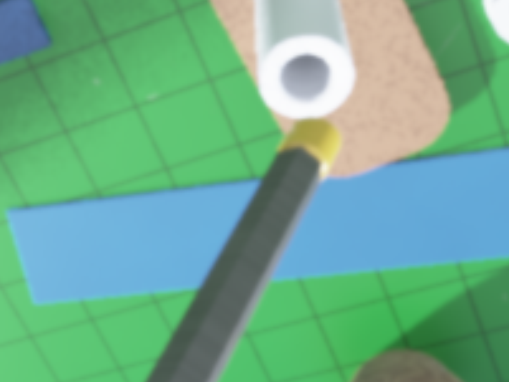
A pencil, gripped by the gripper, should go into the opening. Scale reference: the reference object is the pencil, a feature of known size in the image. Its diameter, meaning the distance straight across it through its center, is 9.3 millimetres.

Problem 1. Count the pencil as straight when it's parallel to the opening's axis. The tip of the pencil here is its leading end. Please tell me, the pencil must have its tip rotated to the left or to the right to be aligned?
To the left.
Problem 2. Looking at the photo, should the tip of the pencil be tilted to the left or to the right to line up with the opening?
To the left.
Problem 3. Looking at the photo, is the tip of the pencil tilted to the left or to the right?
To the right.
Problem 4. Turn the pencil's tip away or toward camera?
away
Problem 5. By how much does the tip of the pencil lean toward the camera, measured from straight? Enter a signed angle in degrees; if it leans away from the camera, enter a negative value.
3°
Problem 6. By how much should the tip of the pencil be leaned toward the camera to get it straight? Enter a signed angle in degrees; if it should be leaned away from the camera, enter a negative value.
-3°
